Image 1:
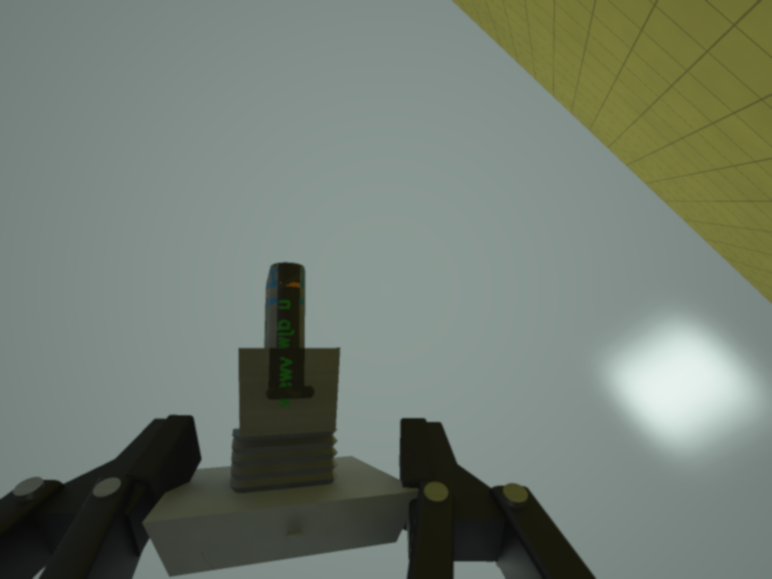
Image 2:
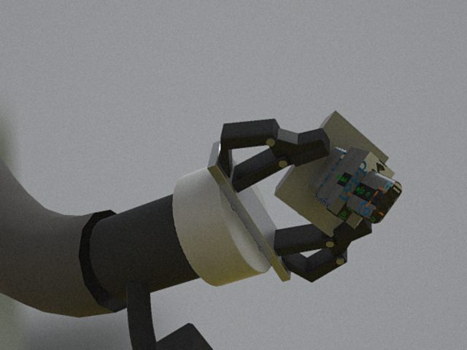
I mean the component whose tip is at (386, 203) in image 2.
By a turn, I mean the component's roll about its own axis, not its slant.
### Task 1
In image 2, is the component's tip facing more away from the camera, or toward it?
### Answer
Toward

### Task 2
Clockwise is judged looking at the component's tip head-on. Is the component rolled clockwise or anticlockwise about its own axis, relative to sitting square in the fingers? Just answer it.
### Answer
Anticlockwise

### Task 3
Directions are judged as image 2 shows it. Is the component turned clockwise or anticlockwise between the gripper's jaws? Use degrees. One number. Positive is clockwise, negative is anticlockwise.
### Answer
-18

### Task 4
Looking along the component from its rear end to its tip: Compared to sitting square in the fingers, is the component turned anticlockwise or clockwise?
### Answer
Clockwise
